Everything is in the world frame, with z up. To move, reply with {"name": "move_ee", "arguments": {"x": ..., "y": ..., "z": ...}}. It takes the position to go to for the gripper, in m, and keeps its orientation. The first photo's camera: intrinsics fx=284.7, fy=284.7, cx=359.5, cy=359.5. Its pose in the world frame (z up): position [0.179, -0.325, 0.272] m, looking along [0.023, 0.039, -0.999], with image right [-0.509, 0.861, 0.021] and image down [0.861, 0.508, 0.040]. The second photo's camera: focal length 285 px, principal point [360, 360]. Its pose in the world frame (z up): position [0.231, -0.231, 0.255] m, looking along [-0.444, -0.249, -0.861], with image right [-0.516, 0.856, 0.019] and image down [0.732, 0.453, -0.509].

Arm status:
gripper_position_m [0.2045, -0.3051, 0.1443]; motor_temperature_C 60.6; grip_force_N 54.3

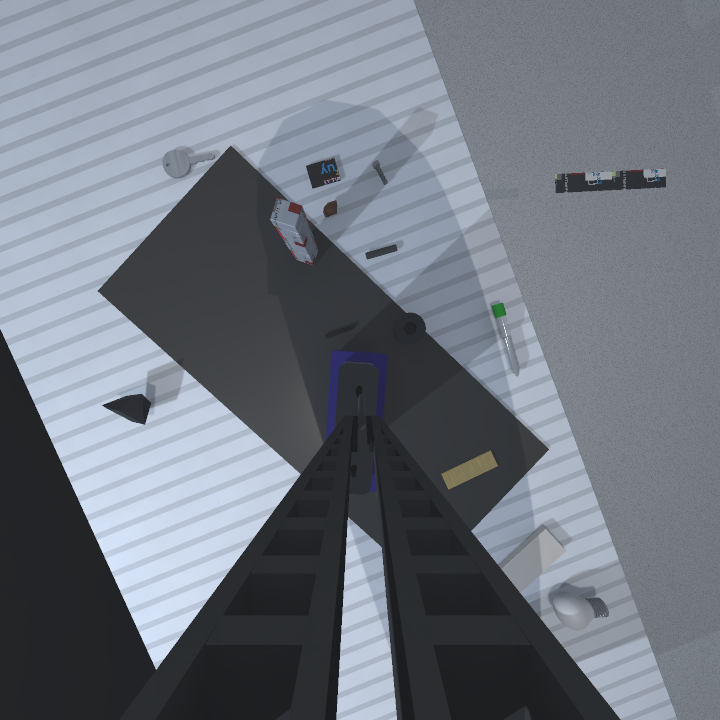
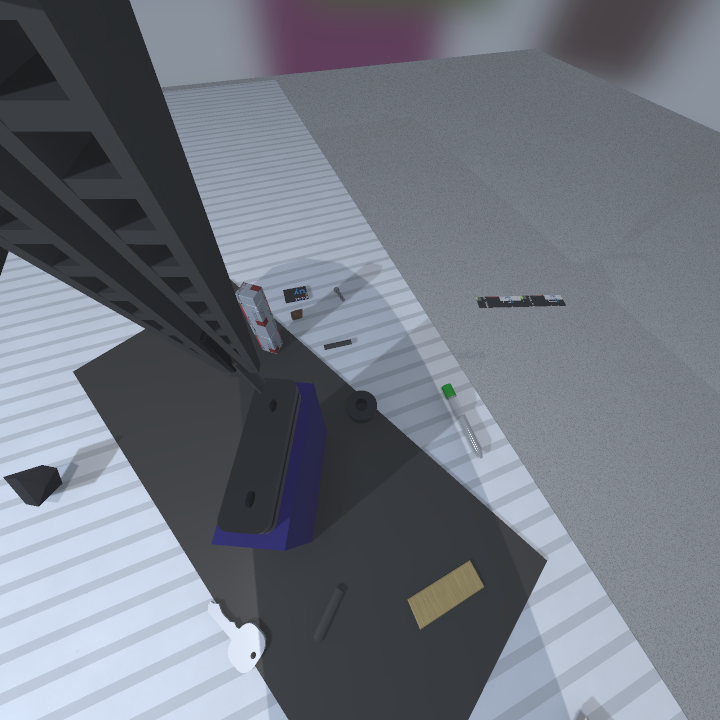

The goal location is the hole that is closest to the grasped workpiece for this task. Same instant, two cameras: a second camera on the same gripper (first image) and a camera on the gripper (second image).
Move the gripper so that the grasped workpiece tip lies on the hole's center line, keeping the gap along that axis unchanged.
{"name": "move_ee", "arguments": {"x": 0.2049, "y": -0.3059, "z": 0.1443}}

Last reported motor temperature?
60.6 C
